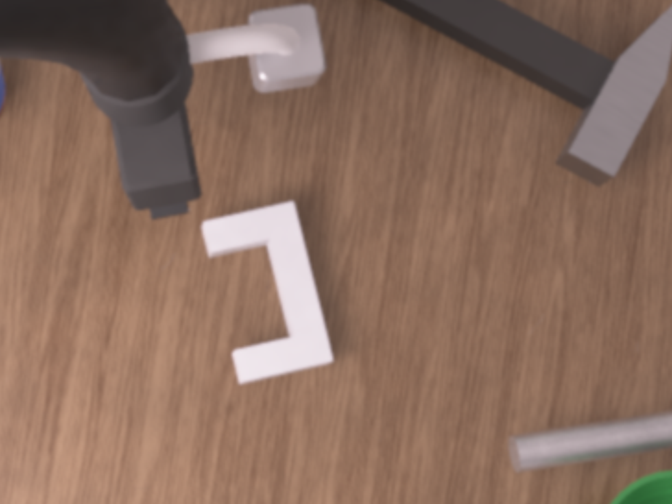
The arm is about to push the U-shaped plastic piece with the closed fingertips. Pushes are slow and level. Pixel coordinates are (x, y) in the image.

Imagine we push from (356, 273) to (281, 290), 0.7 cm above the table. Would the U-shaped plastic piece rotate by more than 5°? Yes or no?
No
